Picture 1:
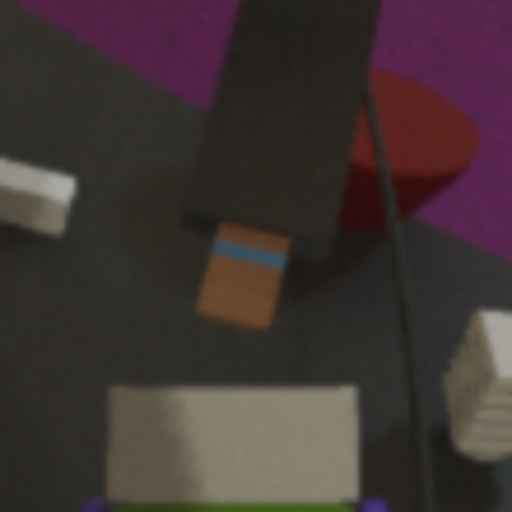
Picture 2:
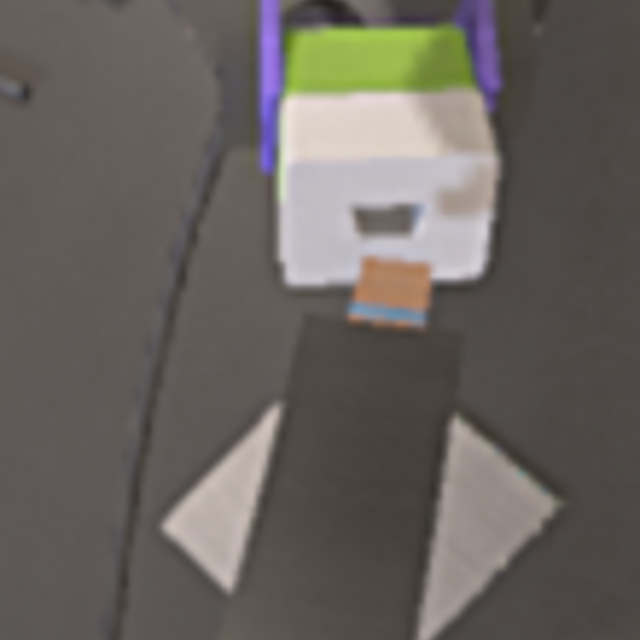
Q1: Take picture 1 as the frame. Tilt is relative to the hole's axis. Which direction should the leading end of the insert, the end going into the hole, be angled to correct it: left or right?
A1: right
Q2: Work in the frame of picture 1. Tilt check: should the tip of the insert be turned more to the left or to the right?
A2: right
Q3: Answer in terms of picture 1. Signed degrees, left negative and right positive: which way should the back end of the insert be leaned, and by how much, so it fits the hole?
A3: -14°
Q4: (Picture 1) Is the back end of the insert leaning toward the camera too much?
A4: No
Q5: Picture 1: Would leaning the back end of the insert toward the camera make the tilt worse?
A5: No
